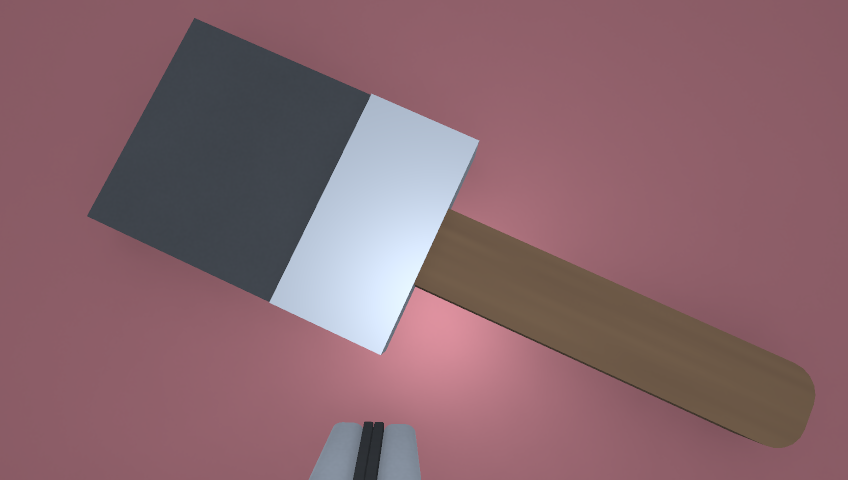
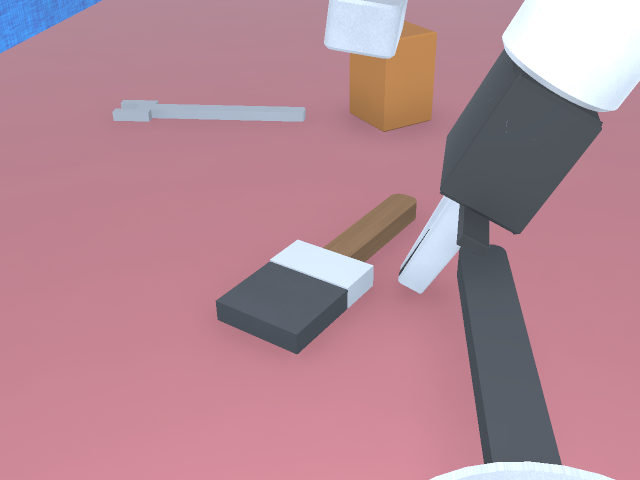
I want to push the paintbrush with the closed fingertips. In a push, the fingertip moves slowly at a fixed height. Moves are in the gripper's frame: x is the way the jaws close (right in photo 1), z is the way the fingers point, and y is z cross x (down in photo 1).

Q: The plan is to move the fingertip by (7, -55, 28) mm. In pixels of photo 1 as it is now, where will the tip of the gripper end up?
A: (414, 170)

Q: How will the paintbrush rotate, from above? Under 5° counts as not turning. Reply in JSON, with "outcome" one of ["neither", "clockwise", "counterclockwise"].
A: {"outcome": "neither"}
